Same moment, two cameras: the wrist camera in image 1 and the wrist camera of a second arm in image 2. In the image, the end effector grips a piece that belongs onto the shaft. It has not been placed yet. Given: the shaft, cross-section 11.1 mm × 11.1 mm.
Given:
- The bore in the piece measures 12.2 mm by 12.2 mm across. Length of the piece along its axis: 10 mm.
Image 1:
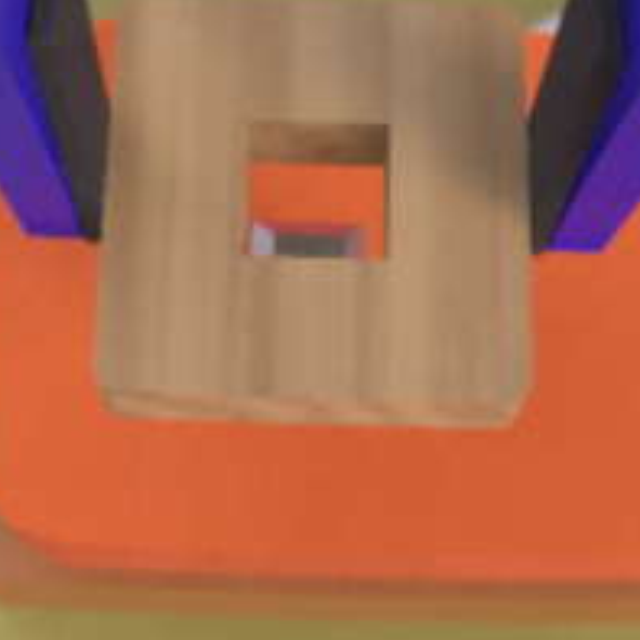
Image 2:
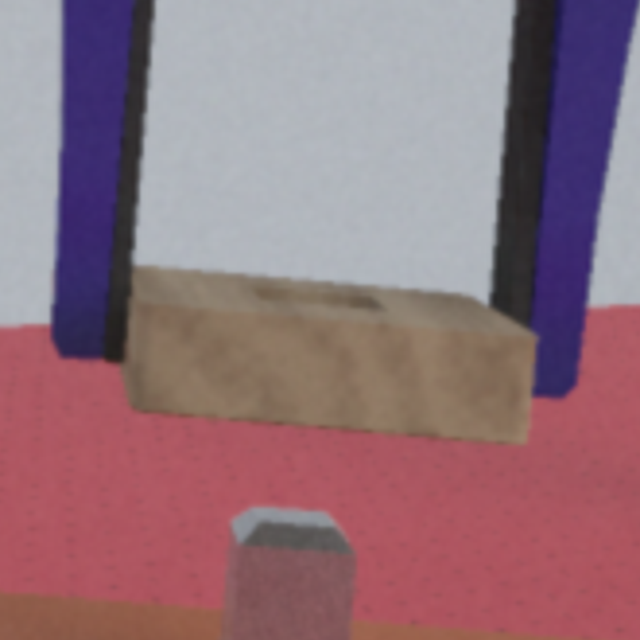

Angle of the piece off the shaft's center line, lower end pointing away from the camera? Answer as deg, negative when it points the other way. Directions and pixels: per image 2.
0
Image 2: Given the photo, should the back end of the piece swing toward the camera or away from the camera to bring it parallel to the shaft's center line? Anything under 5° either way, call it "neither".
neither
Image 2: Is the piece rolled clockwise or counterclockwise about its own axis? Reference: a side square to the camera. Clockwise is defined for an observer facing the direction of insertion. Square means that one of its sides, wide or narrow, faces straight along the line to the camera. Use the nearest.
Counterclockwise
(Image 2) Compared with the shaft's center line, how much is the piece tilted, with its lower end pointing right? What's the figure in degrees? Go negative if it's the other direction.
0
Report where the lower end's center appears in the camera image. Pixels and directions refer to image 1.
(314, 228)
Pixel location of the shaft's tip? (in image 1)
(308, 269)
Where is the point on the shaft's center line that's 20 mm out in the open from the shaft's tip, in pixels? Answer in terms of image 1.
(313, 193)
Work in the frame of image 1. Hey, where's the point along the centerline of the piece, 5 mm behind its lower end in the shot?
(316, 208)
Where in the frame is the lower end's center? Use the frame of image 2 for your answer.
(307, 398)
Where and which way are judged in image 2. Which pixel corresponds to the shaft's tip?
(294, 516)
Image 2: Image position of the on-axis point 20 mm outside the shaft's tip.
(312, 307)
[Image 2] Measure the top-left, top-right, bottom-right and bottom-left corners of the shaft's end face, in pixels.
(254, 506), (326, 512), (335, 527), (260, 521)
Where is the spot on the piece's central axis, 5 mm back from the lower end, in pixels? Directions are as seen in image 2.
(312, 346)
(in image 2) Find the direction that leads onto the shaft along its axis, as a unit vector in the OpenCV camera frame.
[-0.09, 1.00, 0.00]
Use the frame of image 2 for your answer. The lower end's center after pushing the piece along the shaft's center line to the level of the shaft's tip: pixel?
(297, 516)
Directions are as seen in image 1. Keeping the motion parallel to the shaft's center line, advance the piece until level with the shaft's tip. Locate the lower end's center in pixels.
(312, 269)
